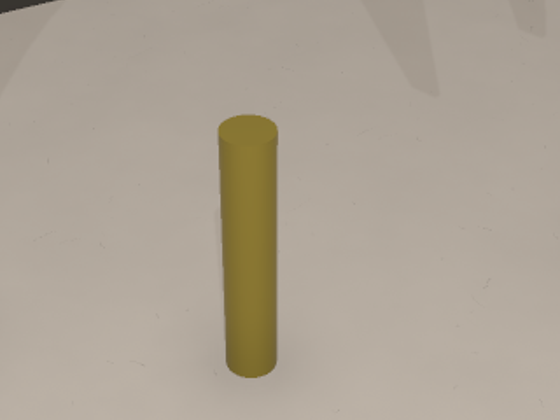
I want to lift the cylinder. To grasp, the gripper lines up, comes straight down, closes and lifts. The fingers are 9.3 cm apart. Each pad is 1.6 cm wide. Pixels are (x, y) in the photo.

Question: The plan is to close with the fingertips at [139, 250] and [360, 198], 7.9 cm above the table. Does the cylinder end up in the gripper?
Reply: Yes.
